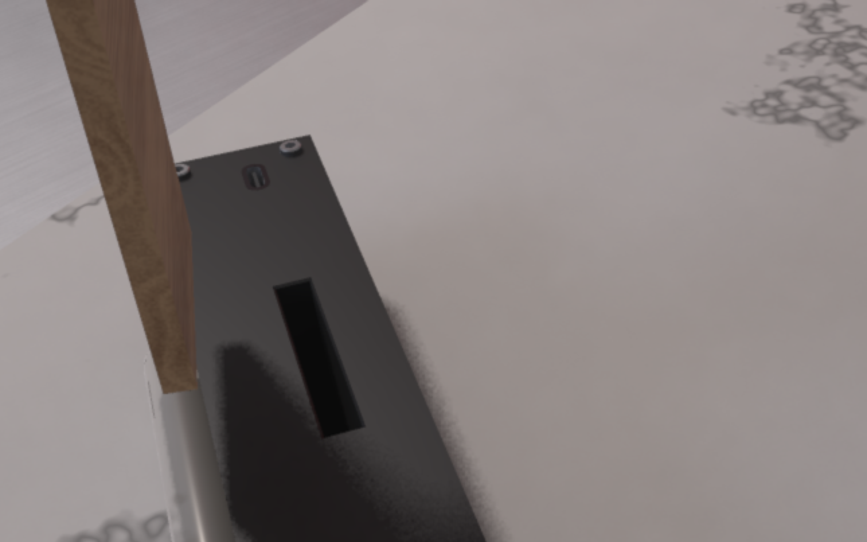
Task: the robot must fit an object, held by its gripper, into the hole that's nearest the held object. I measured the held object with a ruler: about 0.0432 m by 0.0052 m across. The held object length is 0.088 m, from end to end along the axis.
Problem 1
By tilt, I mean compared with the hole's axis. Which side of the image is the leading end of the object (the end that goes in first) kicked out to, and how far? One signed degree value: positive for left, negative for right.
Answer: 2°
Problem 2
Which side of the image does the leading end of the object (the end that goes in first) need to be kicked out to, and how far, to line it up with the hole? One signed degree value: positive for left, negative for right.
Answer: -2°
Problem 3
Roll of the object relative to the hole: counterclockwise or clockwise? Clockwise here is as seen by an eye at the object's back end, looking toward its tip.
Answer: Clockwise
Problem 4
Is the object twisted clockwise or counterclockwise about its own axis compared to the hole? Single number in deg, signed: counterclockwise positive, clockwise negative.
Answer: -7
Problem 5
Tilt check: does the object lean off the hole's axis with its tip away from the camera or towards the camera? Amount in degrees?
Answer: 1° away
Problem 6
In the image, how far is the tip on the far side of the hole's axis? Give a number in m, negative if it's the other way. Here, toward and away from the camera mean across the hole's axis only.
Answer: -0.0003
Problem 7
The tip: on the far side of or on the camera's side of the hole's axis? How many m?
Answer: 0.0003 m to the camera's side
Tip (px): [178, 307]
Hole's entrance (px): [315, 351]
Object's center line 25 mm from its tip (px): [144, 180]
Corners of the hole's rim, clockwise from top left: [275, 287], [309, 278], [362, 425], [323, 436]
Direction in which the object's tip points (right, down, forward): [0.00, 0.72, 0.69]
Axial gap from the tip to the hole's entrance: 0.0167 m
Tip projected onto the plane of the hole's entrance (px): [201, 381]
